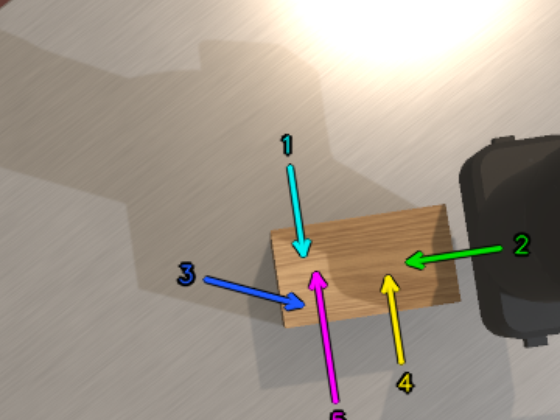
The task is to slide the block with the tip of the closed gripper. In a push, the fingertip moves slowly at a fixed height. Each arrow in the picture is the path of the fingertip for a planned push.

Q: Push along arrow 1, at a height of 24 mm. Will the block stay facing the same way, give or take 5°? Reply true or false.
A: false
